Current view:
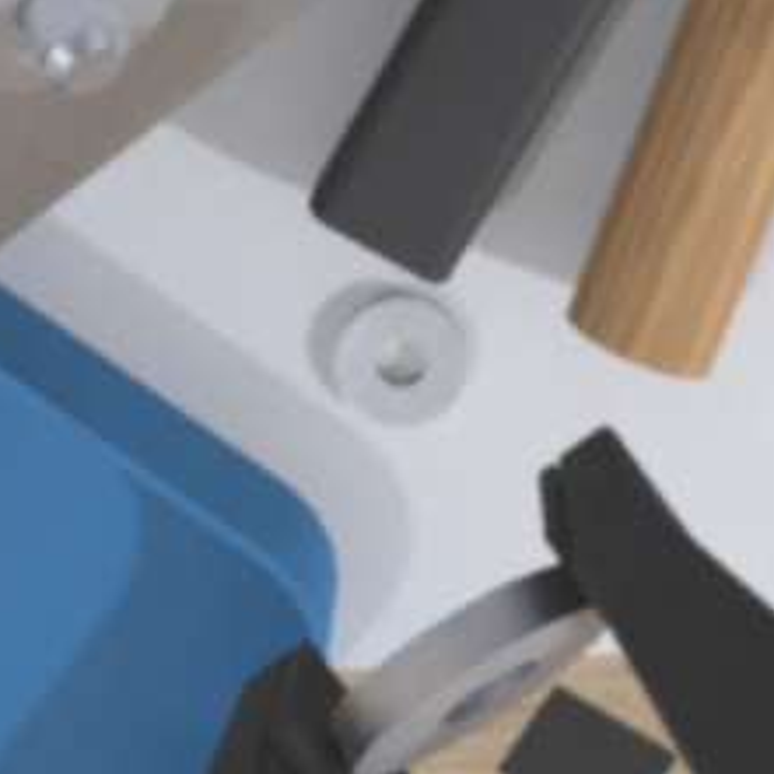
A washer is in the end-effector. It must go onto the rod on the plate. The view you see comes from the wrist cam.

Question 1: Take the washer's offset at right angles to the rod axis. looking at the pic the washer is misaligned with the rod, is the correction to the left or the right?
to the left

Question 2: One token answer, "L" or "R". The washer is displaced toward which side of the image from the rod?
R

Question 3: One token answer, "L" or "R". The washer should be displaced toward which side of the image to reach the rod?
L

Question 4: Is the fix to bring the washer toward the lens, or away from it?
Toward the lens, 13.7 mm.

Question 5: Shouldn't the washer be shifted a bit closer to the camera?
Yes
